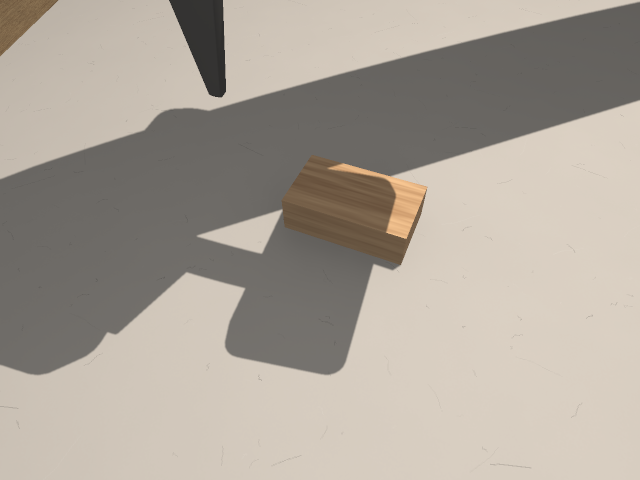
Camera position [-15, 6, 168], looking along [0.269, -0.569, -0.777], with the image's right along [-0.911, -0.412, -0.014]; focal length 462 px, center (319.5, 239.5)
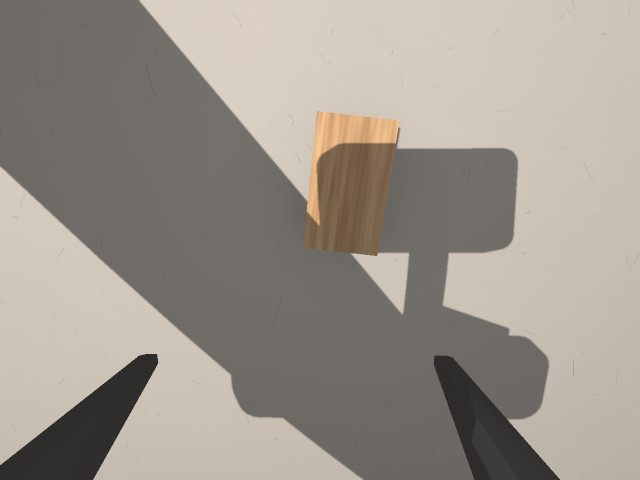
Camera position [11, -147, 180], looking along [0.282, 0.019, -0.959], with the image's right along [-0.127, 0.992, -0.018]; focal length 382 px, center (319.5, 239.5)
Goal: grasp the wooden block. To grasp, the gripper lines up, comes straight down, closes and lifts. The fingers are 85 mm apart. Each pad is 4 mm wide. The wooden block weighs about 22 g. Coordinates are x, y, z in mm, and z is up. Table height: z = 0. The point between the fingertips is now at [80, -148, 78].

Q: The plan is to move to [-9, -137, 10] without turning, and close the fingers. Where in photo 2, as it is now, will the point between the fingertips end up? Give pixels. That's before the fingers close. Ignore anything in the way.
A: [357, 80]

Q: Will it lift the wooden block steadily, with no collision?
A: No

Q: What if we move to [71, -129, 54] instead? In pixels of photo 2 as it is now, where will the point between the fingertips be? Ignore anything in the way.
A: [355, 306]

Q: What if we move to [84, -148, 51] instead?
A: [299, 326]

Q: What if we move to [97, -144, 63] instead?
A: [303, 378]

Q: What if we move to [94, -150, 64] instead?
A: [289, 370]

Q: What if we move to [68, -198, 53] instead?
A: [167, 273]

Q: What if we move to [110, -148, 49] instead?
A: [292, 381]

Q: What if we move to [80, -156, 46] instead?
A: [281, 308]

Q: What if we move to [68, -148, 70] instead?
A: [300, 313]
